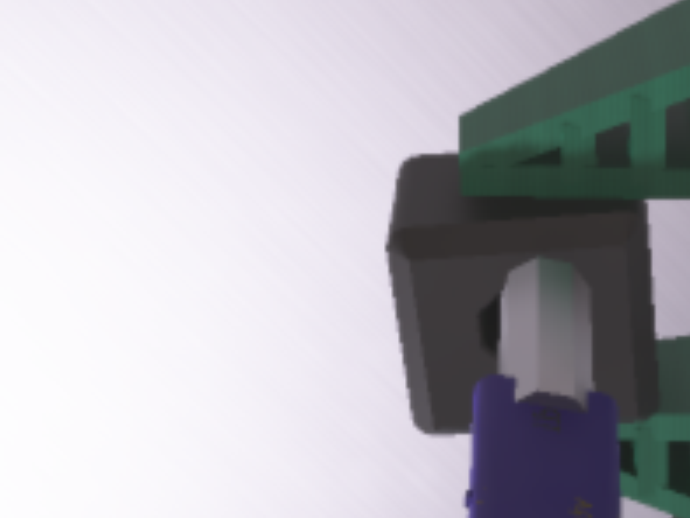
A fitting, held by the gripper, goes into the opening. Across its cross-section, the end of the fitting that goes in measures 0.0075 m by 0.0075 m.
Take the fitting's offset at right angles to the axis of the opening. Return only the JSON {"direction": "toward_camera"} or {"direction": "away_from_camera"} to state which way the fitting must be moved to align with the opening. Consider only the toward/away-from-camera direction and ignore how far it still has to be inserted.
{"direction": "away_from_camera"}

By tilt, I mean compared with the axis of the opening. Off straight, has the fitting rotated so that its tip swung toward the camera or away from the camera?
Toward the camera

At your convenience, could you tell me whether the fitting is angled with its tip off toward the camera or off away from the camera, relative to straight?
Toward

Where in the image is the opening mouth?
(527, 328)

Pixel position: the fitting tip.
(545, 290)

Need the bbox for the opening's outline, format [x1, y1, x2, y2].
[481, 289, 572, 367]

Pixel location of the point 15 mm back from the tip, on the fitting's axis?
(545, 398)

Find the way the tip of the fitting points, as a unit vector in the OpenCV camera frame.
[-0.03, -0.66, 0.75]

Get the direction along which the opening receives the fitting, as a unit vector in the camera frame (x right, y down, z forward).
[-0.03, -0.56, 0.83]

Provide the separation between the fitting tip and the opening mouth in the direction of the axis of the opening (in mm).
8.0

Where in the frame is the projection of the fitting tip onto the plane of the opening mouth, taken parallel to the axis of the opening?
(546, 248)
